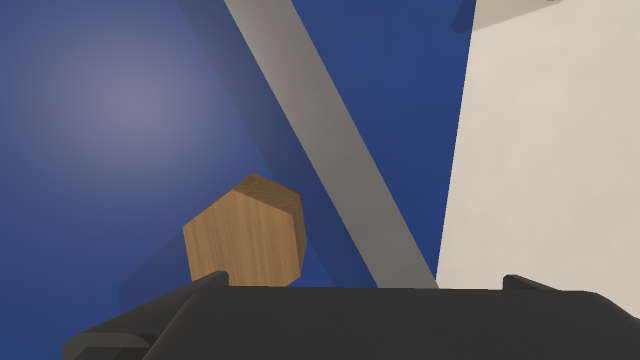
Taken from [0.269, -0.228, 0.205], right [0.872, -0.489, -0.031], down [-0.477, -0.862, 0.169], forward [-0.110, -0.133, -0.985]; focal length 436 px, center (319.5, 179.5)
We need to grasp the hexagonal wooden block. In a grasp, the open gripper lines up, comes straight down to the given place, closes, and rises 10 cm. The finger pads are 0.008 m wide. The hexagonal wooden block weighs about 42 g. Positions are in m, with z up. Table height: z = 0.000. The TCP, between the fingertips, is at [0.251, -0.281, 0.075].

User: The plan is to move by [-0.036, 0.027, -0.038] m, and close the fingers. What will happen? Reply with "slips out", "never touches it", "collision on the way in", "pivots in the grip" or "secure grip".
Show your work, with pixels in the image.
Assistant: Open fingertips: [140, 228] and [352, 230]
Their height above the table: 0.037 m
Way in: clear.
The fingers overlap it by 0.006 m from their tips.
Width at the pads: 0.043 m
Once gripped, the pads press on it head-on.
Weight: about 42 g
Center of mass: [251, 235], 0.007 m horizontally from the middle of where it's gripped
The pads can hold that.
Answer: secure grip
